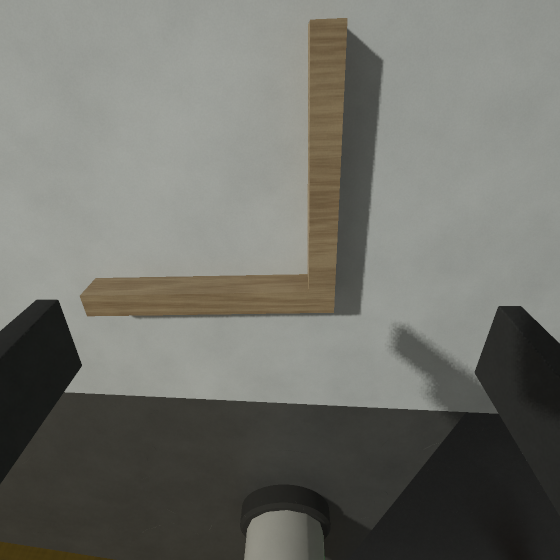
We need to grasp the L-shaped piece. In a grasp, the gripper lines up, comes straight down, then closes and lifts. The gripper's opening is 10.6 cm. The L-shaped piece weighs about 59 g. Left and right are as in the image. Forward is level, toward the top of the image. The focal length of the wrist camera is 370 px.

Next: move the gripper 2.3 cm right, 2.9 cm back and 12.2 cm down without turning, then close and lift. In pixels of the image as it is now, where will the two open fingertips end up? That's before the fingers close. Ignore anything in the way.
(231, 241) and (415, 243)

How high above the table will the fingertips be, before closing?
1.3 cm

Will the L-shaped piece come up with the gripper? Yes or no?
Yes
